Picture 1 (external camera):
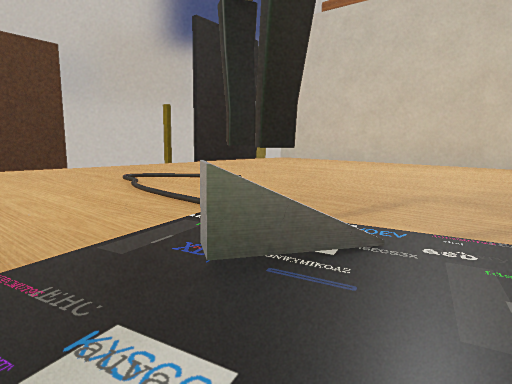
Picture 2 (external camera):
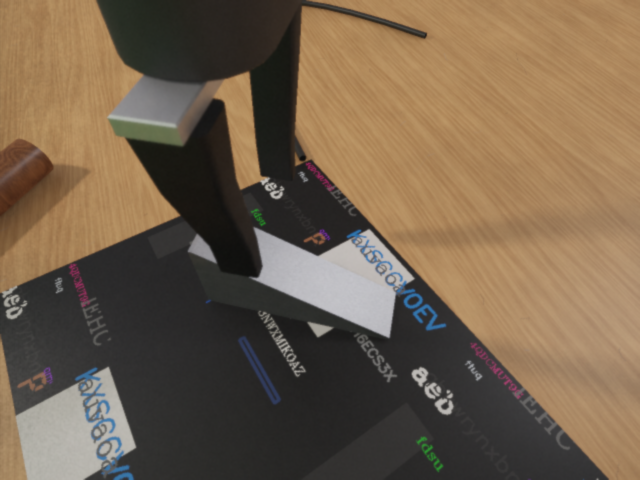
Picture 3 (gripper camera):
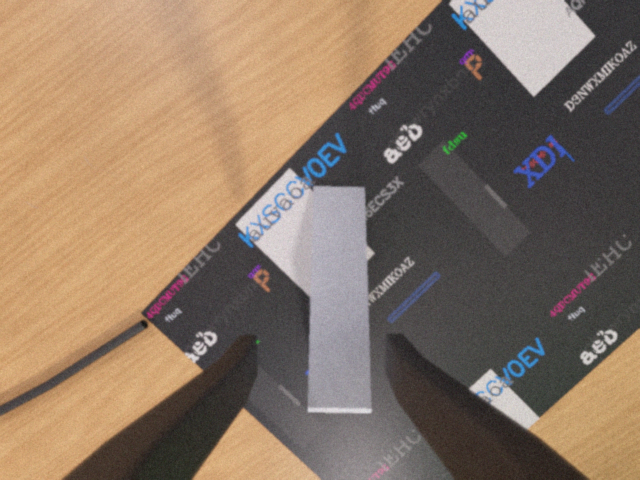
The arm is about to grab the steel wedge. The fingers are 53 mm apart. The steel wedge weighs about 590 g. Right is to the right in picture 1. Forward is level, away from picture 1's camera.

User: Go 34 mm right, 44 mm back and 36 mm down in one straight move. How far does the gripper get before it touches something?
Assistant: About 40 mm
